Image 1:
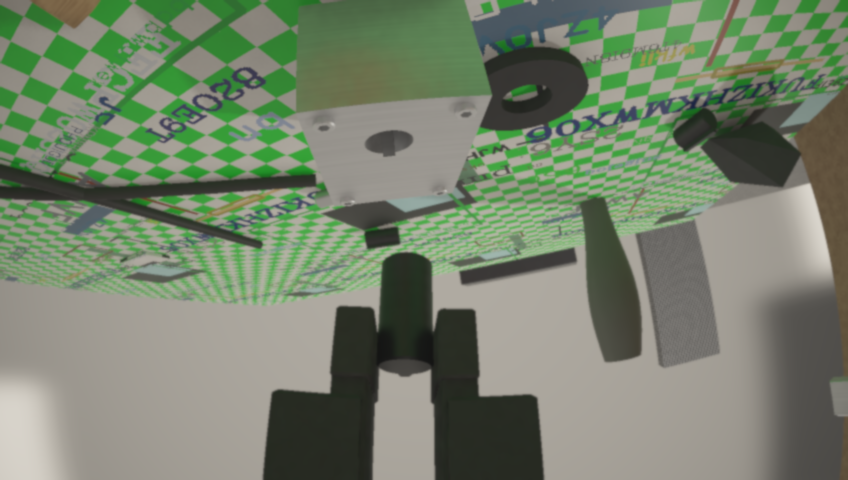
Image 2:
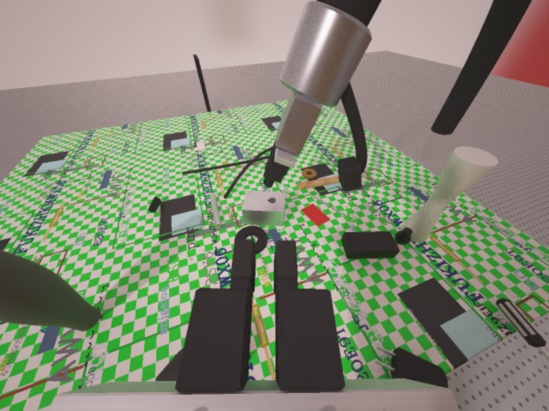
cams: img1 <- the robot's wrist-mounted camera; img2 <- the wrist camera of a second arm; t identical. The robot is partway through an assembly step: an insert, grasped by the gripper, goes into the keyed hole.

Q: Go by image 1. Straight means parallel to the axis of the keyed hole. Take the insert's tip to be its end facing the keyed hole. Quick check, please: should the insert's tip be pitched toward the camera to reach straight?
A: Yes

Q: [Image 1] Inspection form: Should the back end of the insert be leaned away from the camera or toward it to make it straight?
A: The back end should be leaned 22.1° away from the camera.

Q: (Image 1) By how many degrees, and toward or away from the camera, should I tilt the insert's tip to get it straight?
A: 22.1 degrees, toward the camera.

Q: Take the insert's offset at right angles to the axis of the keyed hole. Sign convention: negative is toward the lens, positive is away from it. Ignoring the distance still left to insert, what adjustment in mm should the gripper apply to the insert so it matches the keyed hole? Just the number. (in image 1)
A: -5.6

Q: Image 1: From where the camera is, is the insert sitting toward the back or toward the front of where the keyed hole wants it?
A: back

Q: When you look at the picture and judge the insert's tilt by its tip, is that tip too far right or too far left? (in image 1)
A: The tip is too far right.
